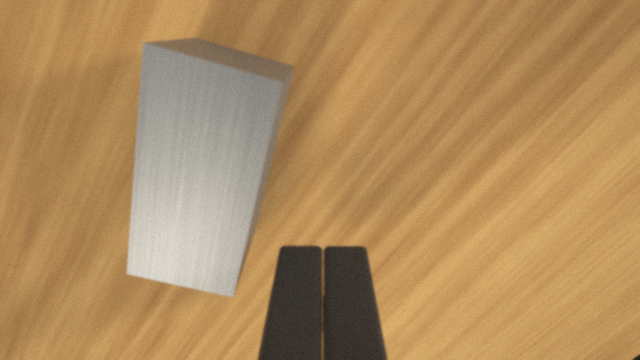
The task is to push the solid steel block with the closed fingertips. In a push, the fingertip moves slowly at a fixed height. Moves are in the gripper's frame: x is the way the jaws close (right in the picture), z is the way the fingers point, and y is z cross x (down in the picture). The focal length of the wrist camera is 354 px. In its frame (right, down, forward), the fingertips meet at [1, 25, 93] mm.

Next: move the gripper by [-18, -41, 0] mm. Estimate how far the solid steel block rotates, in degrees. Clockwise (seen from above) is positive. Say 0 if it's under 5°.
-17
